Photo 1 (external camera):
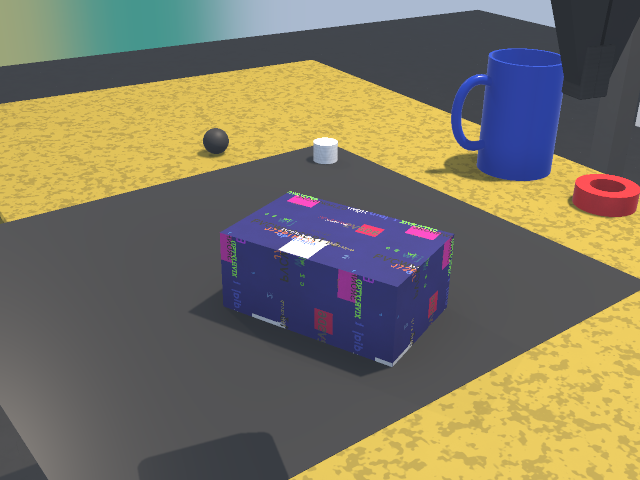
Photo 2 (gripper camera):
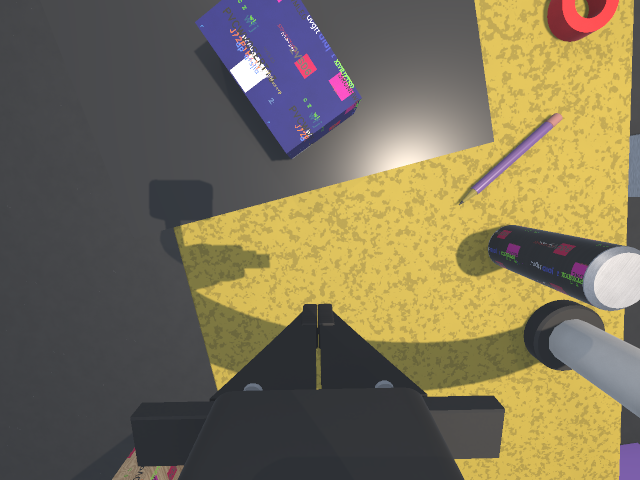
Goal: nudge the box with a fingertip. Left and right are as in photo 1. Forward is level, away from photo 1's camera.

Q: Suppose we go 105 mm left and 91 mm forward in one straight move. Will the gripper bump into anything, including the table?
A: No.
